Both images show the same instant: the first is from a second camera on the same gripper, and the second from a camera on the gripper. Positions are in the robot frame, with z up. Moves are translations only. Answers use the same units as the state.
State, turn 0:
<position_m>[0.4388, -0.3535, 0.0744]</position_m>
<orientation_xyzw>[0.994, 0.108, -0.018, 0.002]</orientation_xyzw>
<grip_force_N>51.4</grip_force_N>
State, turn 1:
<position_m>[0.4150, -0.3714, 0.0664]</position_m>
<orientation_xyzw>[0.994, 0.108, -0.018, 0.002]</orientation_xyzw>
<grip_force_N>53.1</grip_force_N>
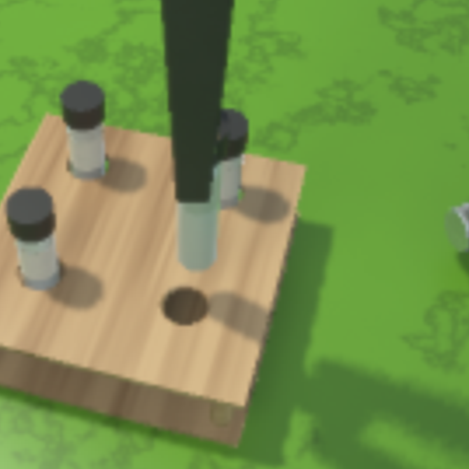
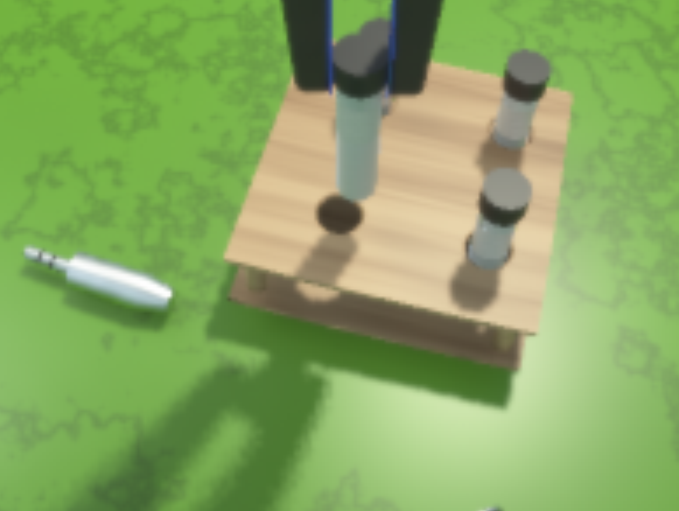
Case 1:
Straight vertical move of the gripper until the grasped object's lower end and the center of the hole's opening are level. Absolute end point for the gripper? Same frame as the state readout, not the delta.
[0.4150, -0.3714, 0.0526]
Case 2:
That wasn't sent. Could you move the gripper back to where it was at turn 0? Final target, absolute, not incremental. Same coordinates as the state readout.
[0.4388, -0.3535, 0.0744]
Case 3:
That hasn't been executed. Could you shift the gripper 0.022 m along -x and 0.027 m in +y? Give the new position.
[0.3930, -0.3444, 0.0664]
